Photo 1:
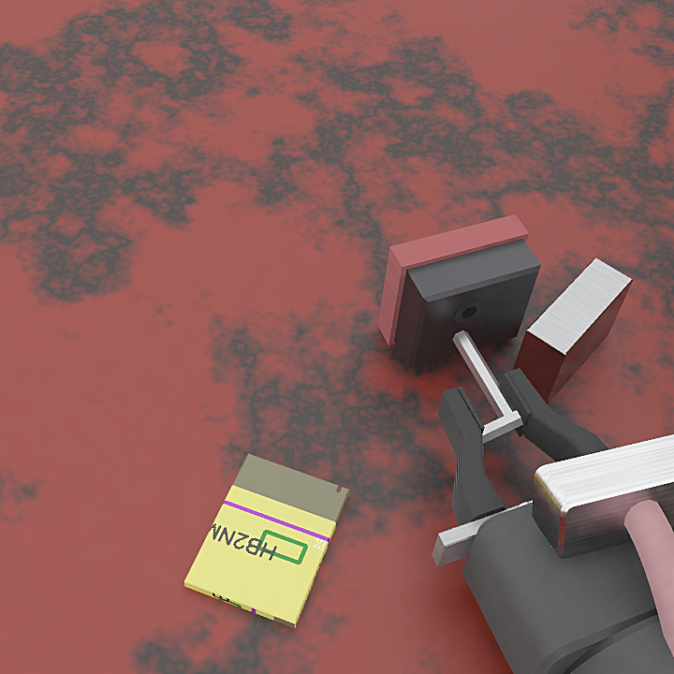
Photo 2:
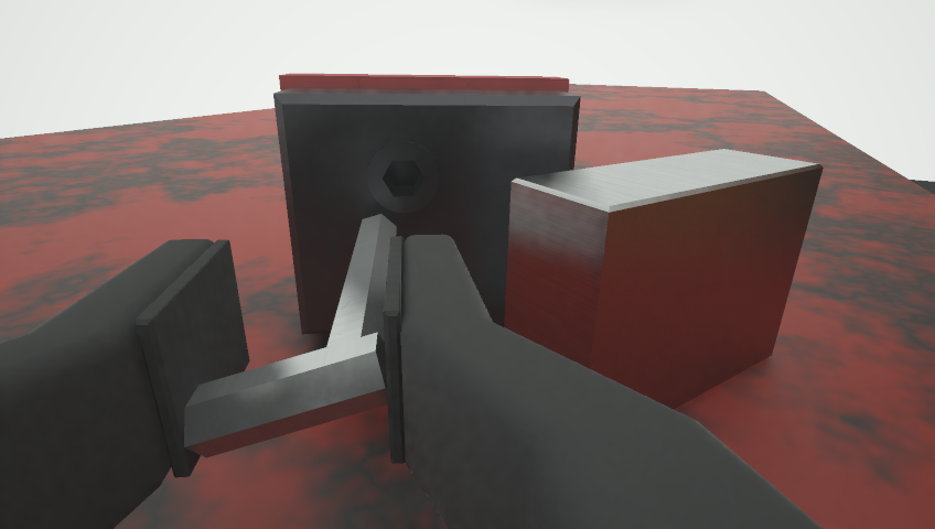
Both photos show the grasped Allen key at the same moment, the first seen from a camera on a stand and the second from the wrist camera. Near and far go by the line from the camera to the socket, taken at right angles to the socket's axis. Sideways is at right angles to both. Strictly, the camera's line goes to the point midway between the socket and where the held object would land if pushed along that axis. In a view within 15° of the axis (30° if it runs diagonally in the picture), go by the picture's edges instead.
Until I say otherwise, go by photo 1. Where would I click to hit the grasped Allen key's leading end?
(459, 335)

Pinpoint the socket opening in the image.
(469, 312)

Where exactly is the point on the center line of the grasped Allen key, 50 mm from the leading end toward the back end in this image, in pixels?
(512, 424)

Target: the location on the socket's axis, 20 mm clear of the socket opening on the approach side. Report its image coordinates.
(490, 346)

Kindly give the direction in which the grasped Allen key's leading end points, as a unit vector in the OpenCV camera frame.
[-0.37, -0.75, 0.55]

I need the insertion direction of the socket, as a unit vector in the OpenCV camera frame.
[-0.37, -0.75, 0.55]

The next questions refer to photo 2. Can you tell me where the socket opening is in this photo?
(403, 178)

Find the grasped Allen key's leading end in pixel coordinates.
(377, 231)

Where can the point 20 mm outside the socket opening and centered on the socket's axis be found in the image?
(402, 206)

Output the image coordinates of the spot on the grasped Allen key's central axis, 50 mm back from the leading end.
(351, 385)

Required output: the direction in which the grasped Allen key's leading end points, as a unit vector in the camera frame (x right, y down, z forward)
[-0.10, -0.37, 0.92]

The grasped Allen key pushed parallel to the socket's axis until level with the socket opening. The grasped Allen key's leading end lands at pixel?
(378, 225)

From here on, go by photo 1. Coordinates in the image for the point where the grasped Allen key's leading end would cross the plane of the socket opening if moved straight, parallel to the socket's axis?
(455, 328)

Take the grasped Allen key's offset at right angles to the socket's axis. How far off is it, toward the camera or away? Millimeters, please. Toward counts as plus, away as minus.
-5.9 mm

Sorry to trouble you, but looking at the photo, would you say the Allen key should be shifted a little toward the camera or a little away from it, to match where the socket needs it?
toward

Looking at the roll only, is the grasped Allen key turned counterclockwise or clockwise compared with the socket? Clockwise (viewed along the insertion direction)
Counterclockwise

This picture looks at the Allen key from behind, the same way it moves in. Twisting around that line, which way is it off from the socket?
Counterclockwise.
